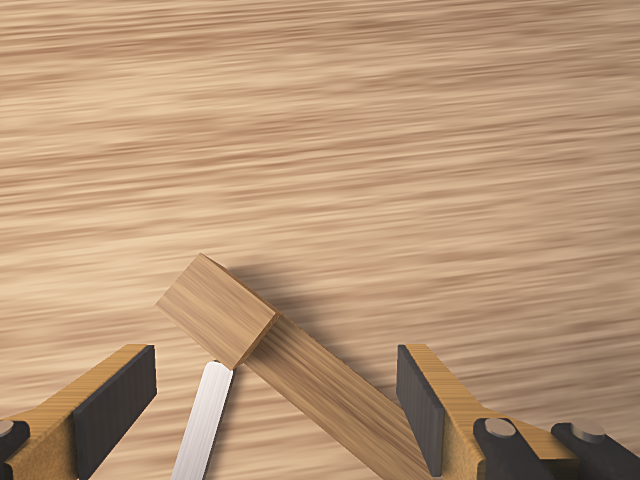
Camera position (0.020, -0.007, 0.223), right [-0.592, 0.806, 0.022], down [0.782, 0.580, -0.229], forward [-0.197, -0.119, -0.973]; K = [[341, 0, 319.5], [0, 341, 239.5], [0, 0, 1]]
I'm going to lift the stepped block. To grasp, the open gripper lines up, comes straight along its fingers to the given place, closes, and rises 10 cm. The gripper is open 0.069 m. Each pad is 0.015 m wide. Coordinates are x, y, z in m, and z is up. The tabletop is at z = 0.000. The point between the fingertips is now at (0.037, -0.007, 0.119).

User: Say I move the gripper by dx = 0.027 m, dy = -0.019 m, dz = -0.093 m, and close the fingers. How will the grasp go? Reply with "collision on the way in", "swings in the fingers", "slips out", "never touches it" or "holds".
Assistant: slips out

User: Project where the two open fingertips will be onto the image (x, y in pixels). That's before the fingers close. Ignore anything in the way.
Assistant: (172, 364) and (299, 364)

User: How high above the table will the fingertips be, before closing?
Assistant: 0.025 m

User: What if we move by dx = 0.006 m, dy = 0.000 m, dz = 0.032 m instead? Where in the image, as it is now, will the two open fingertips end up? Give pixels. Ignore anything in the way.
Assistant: (59, 419) and (419, 418)

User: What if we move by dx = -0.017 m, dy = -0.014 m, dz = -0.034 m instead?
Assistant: (198, 299) and (371, 300)

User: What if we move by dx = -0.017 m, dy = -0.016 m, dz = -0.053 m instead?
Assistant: (207, 299) and (359, 300)

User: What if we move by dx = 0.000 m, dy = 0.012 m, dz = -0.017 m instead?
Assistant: (206, 384) and (414, 384)

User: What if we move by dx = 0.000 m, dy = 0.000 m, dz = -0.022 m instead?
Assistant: (184, 360) and (381, 360)

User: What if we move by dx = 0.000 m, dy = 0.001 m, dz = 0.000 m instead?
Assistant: (159, 371) and (399, 371)

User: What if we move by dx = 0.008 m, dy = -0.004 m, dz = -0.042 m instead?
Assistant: (182, 366) and (352, 366)
